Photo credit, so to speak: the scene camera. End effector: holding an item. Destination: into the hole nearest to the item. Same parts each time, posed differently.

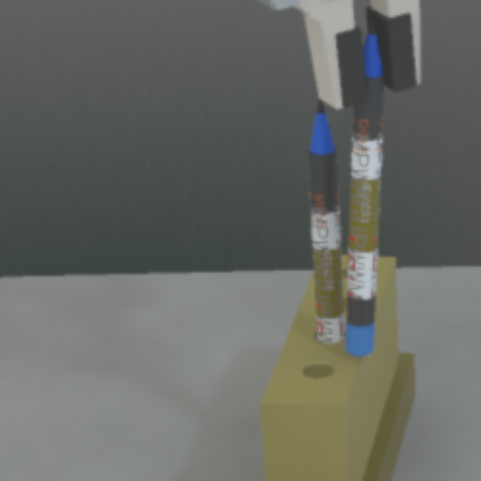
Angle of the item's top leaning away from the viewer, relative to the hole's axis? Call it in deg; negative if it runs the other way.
2

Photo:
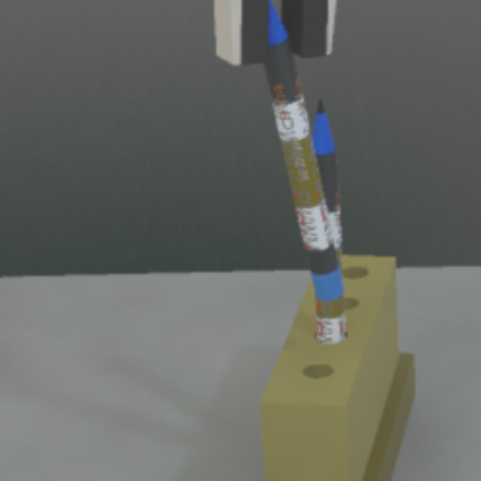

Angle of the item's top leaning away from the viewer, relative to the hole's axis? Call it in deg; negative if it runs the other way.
-10

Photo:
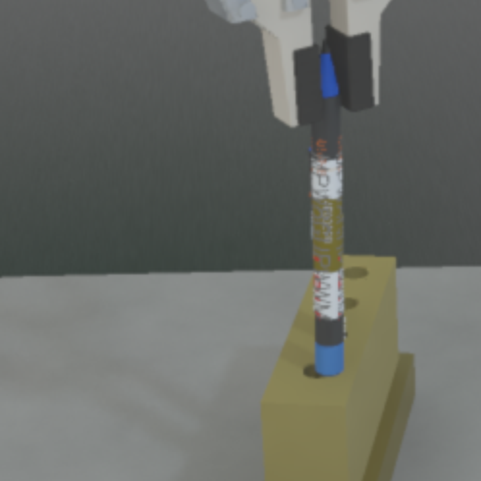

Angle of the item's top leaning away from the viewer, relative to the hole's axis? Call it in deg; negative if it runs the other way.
1

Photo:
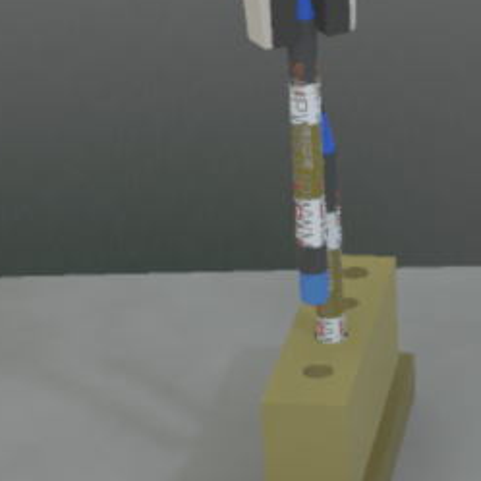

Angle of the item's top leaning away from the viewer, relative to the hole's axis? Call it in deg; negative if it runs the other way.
0

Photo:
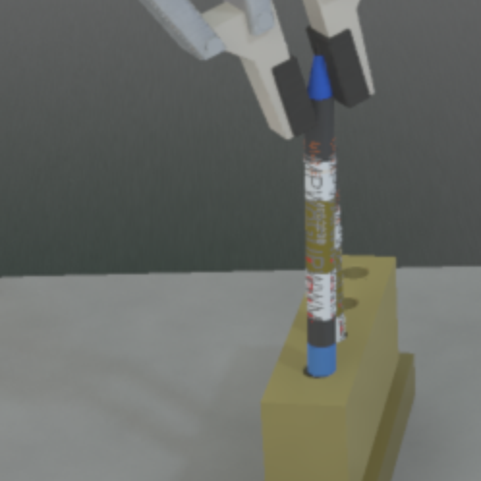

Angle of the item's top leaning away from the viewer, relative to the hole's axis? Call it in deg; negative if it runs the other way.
0

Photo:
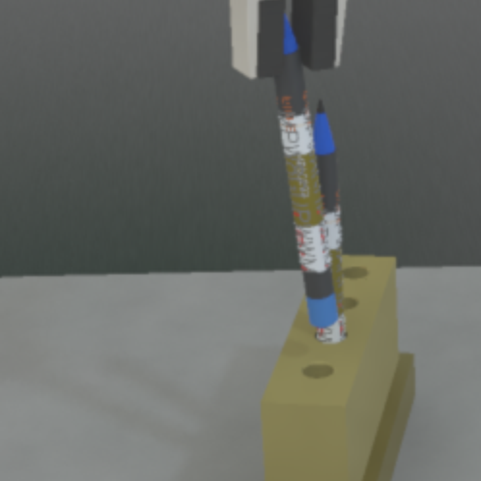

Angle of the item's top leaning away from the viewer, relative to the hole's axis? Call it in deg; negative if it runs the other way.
-2

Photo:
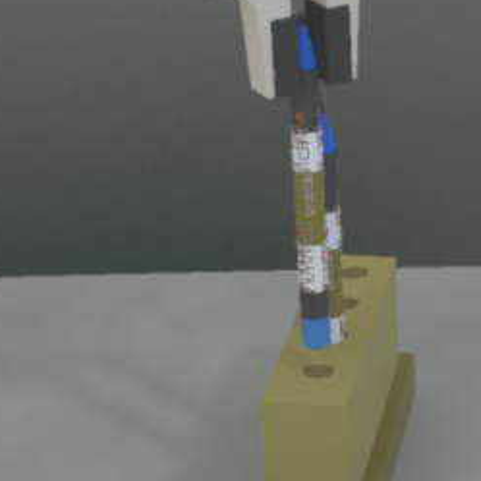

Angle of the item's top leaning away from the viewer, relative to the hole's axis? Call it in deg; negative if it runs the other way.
0

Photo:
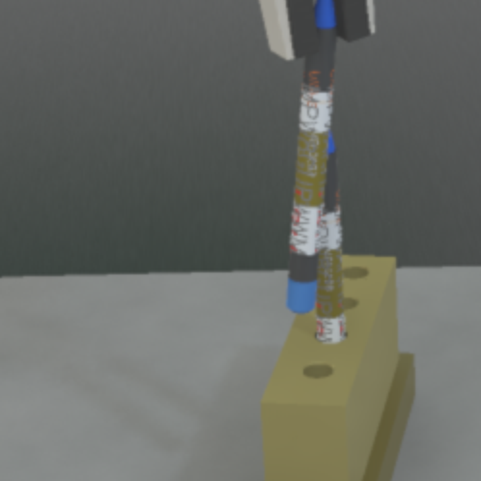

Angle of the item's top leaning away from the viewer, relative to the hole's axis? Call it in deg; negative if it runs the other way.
2
